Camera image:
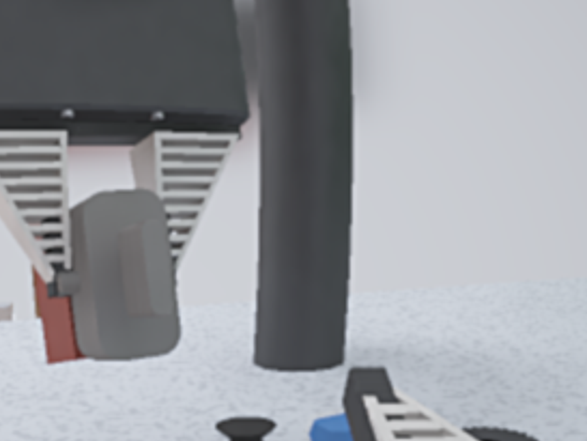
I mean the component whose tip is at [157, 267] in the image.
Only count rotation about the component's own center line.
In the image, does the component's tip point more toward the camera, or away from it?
toward
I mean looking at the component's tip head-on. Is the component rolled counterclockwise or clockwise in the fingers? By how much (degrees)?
counterclockwise, 3 degrees
